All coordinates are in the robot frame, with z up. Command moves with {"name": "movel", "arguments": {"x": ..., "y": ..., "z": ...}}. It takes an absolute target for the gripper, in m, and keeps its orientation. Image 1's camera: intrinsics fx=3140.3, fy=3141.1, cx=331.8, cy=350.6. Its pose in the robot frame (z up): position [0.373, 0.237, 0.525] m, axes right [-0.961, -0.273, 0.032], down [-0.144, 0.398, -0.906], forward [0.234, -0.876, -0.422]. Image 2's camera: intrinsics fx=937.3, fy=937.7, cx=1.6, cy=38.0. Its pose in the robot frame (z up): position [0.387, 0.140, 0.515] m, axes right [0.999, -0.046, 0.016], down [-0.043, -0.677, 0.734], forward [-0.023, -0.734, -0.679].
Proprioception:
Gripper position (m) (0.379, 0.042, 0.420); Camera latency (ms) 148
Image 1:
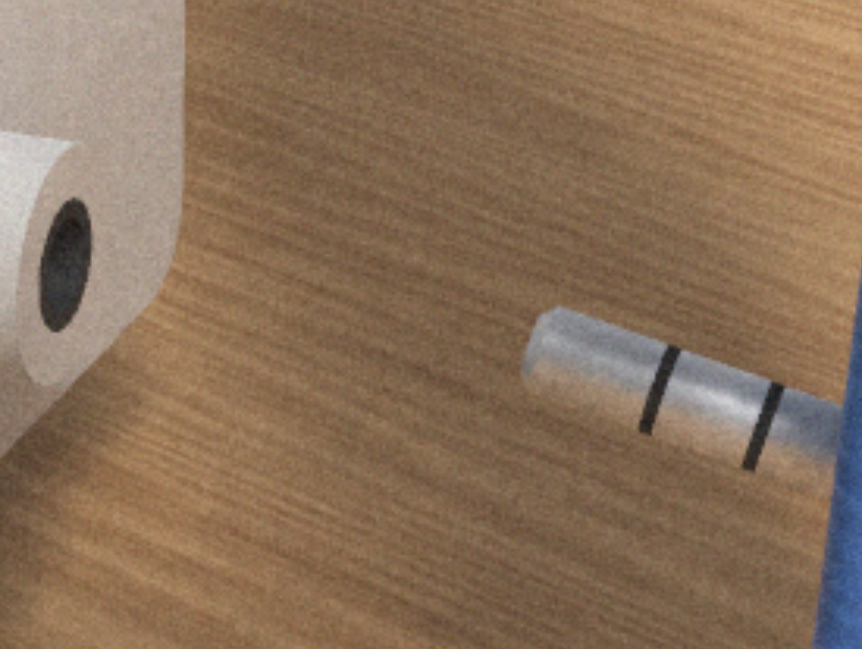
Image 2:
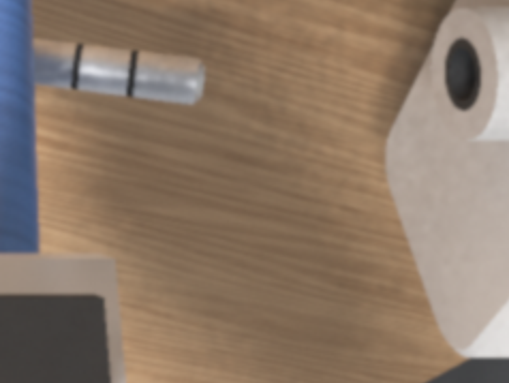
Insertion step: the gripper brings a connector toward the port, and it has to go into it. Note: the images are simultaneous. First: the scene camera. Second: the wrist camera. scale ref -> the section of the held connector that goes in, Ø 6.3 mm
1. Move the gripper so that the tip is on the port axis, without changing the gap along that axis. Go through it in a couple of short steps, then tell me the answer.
Now at (0.379, 0.042, 0.420)
Move by (0.000, 0.003, 0.001)
x: 0.379 + 0.000 = 0.379
y: 0.042 + 0.003 = 0.045
z: 0.420 + 0.001 = 0.421
Answer: {"name": "movel", "arguments": {"x": 0.379, "y": 0.045, "z": 0.421}}
